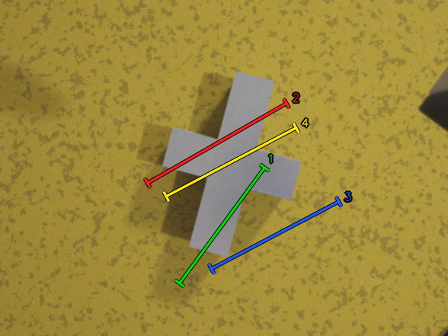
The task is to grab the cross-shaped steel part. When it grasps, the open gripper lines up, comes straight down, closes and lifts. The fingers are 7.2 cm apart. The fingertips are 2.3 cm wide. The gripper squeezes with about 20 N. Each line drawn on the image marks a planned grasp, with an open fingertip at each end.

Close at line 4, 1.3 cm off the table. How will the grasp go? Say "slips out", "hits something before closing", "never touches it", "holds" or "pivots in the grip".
holds
